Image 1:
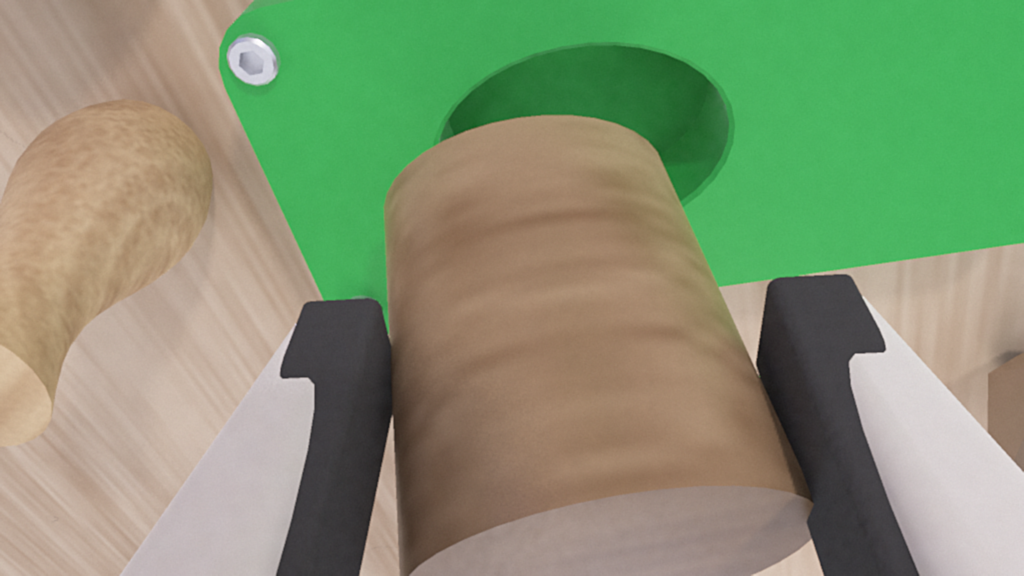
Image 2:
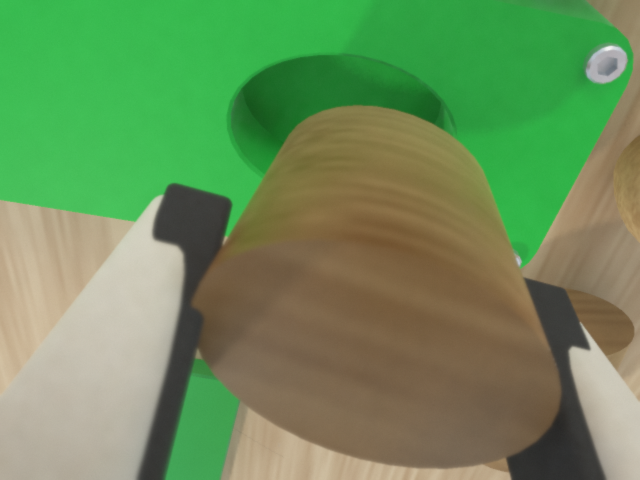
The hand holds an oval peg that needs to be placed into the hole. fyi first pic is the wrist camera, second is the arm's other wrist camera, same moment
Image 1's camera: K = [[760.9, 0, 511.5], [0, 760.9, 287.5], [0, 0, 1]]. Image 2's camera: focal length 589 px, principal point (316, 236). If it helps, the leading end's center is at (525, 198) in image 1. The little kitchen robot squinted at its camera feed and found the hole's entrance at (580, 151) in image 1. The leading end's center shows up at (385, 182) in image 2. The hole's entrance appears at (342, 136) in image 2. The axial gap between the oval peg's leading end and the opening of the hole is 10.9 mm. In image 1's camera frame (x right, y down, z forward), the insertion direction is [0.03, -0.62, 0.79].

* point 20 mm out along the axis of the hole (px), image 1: (588, 238)
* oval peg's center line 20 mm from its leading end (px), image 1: (555, 323)
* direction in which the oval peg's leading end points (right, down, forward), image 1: [-0.14, -0.72, 0.68]
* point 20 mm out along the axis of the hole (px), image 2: (343, 203)
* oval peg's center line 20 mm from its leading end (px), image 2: (381, 238)
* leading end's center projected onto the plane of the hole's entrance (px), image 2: (381, 148)
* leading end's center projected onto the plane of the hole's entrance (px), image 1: (526, 154)

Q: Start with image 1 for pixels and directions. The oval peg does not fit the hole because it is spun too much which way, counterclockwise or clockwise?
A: clockwise

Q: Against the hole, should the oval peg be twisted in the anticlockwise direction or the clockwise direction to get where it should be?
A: anticlockwise

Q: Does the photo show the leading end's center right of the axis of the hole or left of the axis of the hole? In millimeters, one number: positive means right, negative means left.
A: -7.1

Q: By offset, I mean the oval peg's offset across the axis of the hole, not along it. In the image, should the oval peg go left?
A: No

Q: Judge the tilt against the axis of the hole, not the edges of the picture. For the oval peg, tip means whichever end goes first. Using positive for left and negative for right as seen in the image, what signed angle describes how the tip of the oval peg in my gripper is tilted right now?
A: 9°

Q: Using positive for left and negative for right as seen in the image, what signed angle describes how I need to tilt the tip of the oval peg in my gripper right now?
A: -9°

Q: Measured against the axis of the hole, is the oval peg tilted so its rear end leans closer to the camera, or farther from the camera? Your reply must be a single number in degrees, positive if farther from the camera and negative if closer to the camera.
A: 9

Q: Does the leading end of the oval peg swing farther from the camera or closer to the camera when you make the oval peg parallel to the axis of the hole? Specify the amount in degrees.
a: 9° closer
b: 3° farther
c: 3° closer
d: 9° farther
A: d

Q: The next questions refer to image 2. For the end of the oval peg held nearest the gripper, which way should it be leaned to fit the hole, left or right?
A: right

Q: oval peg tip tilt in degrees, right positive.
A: 4
